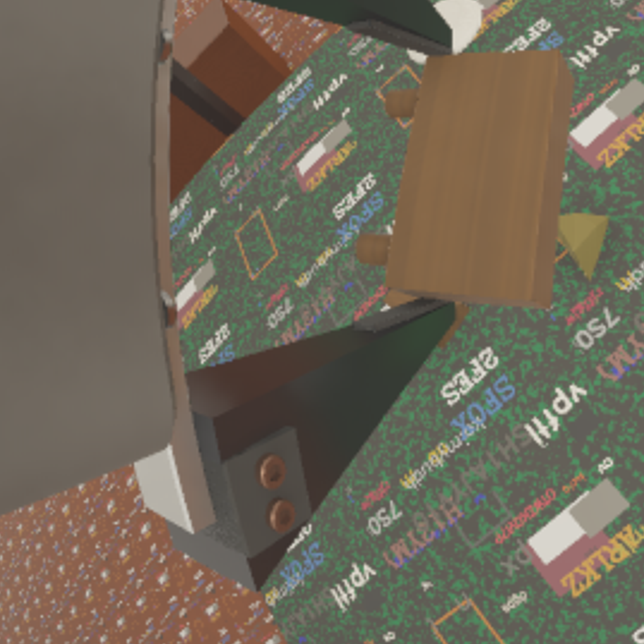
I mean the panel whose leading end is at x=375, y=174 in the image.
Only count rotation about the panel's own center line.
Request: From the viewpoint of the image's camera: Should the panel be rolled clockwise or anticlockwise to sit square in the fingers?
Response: anticlockwise
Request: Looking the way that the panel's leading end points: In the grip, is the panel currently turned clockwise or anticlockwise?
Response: clockwise
